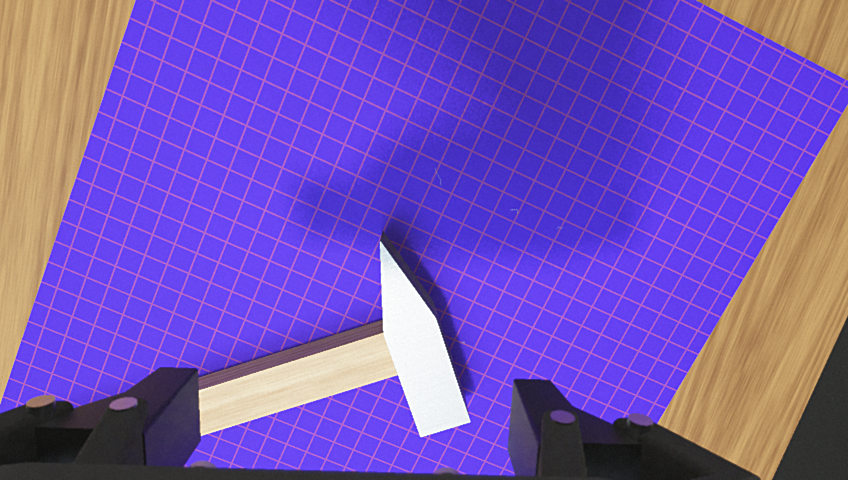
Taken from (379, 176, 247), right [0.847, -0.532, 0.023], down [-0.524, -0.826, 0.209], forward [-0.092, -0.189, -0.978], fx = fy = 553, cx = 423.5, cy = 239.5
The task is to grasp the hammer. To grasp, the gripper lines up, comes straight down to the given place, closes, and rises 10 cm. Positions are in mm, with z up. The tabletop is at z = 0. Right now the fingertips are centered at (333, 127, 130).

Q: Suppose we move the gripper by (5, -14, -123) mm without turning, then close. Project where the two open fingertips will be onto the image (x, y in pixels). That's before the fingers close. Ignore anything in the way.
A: (329, 286) and (488, 292)

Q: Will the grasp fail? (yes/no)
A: no

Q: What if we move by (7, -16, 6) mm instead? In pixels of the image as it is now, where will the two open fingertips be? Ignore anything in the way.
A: (260, 459) and (578, 468)

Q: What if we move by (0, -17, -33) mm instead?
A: (275, 393) and (518, 400)

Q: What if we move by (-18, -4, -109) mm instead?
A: (265, 305) and (433, 311)

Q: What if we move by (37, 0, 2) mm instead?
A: (332, 326) and (654, 338)
